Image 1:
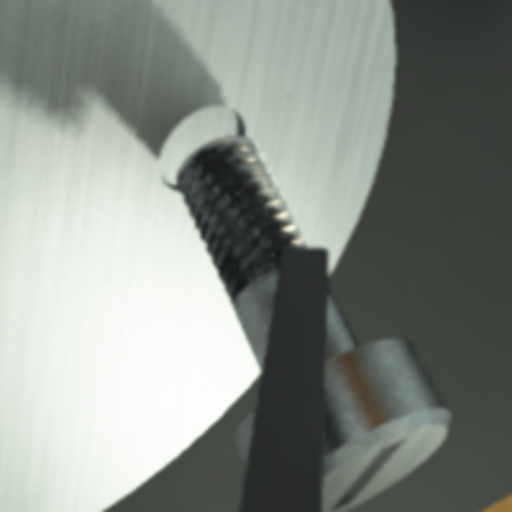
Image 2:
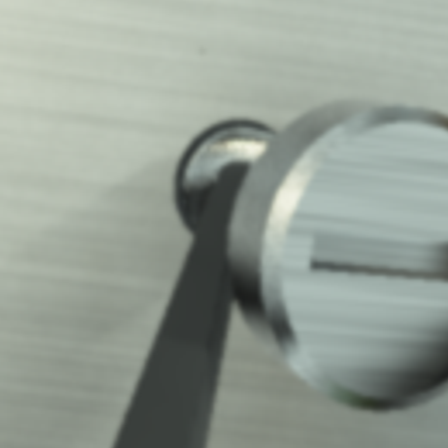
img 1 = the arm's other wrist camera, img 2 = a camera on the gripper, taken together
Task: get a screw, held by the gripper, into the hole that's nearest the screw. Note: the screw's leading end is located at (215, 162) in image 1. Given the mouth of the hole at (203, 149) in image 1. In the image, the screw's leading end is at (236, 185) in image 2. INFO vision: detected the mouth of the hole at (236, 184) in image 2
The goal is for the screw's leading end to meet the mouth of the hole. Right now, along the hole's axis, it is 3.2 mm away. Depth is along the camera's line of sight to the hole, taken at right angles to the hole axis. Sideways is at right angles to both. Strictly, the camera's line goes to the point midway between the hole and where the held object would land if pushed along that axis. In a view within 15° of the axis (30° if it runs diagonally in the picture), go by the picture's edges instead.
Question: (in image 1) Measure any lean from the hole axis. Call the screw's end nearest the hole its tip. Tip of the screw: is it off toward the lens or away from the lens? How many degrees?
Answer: Toward the lens, 11°

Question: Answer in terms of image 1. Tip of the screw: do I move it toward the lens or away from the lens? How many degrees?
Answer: Away from the lens, 11°

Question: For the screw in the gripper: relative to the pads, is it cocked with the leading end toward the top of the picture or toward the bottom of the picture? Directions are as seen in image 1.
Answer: Up

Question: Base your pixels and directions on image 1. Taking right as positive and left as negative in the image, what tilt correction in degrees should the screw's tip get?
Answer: -16°
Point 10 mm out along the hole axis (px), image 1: (243, 190)
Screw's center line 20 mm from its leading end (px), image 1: (278, 292)
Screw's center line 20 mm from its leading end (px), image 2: (301, 213)
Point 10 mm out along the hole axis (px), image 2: (235, 185)
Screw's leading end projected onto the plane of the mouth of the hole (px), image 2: (236, 184)
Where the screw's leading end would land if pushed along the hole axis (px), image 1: (203, 149)
